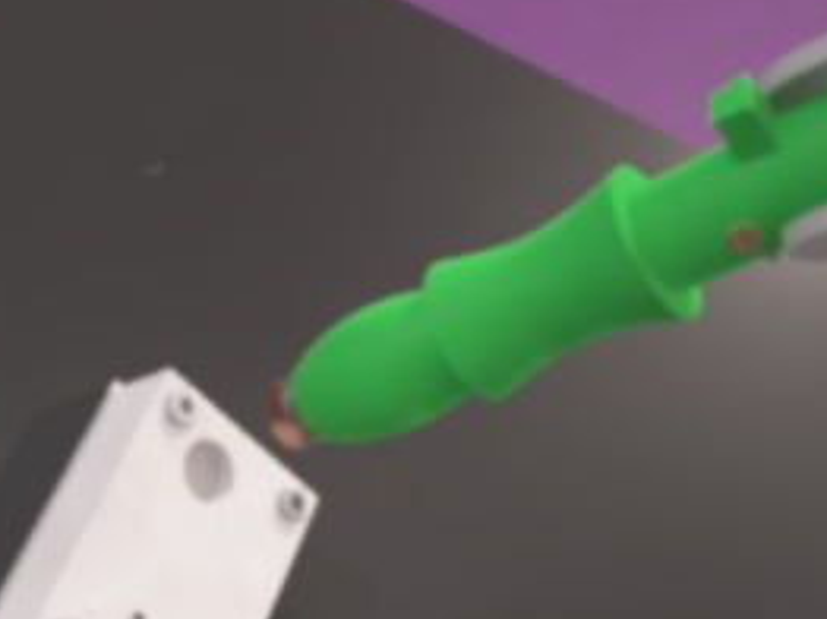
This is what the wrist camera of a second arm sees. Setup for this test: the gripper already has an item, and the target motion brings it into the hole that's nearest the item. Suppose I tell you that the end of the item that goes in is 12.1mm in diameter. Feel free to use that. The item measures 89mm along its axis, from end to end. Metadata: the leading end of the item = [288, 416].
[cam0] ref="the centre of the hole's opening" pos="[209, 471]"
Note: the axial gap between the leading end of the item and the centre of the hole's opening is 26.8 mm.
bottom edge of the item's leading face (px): [300, 447]
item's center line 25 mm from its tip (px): [412, 357]
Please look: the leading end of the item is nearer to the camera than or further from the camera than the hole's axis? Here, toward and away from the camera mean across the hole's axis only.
nearer
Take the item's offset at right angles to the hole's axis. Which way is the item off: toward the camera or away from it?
Toward the camera, 2.7 mm.
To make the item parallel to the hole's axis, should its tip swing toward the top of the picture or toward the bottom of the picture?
up
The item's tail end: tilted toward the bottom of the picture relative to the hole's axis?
no
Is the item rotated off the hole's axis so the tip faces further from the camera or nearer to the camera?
nearer
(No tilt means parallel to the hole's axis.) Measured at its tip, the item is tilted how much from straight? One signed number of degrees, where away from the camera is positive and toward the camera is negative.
-12°
